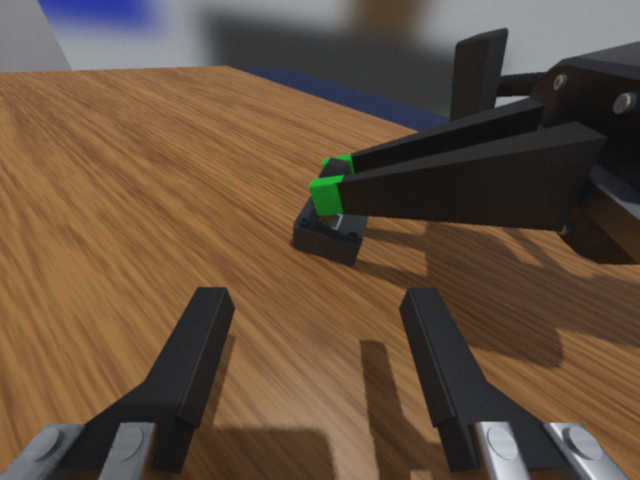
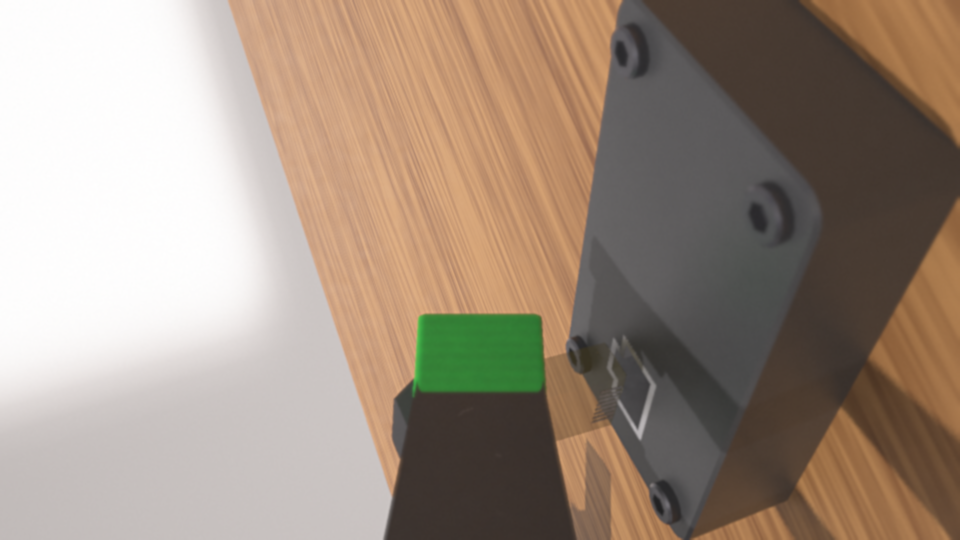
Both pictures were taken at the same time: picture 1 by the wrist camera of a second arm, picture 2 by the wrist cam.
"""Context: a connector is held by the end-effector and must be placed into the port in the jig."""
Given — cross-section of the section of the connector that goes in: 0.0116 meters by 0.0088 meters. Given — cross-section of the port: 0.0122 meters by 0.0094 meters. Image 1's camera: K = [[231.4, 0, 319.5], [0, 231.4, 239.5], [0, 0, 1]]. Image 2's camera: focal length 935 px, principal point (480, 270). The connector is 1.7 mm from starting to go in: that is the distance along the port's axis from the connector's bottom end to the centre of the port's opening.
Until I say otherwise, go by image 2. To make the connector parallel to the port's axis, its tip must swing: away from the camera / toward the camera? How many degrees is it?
5° toward
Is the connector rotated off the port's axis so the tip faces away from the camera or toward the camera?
Away
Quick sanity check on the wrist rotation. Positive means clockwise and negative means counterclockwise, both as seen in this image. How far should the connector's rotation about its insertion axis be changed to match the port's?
3°
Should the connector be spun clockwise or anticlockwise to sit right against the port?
clockwise
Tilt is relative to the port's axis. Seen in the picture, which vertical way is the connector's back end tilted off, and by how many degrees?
Up, 3°
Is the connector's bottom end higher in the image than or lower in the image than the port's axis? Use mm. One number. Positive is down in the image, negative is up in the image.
-1.7
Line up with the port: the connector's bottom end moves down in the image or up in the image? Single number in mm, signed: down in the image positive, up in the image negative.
1.7
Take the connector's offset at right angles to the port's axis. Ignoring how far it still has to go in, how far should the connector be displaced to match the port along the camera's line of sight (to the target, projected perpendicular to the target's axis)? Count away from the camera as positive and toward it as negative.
-3.7 mm
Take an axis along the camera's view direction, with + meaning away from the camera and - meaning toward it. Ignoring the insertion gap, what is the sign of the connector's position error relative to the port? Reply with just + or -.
+
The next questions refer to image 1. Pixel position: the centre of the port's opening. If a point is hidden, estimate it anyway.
(332, 220)
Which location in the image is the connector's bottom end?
(326, 218)
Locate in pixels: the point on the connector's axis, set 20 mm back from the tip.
(332, 185)
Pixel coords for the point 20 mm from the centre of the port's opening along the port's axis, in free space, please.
(338, 190)
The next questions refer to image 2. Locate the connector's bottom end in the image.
(609, 383)
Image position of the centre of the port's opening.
(632, 388)
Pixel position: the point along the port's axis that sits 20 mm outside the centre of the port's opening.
(505, 432)
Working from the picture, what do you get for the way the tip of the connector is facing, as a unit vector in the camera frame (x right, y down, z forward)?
[0.92, -0.20, 0.34]
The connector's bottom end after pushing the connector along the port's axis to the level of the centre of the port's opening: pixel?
(619, 380)
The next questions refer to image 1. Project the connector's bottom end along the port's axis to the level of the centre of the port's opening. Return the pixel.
(325, 220)
